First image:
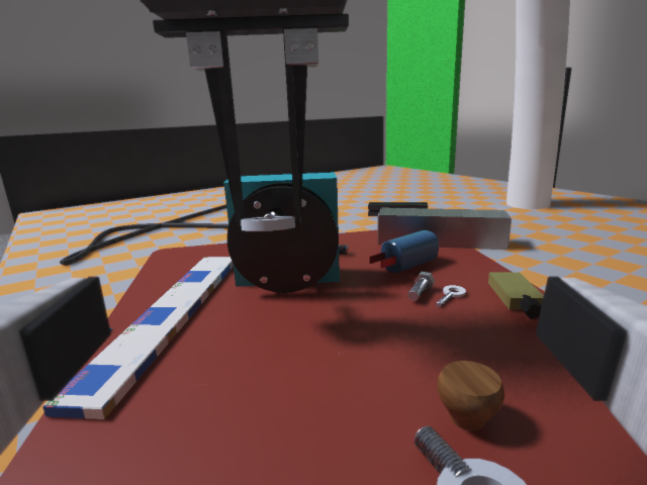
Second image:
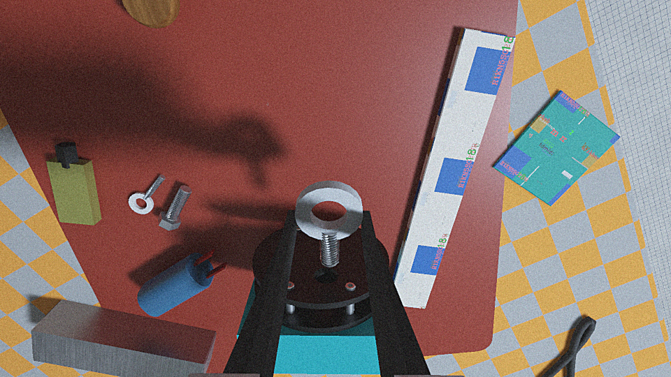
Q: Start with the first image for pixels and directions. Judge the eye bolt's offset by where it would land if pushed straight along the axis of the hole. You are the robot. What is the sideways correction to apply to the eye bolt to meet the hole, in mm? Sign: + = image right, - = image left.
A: +2.2 mm
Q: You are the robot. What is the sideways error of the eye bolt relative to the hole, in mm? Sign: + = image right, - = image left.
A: -2.2 mm
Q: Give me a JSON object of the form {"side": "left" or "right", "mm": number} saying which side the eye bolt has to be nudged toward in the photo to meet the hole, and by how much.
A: {"side": "right", "mm": 2.2}
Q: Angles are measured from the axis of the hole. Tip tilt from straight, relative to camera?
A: 11° away from the camera.
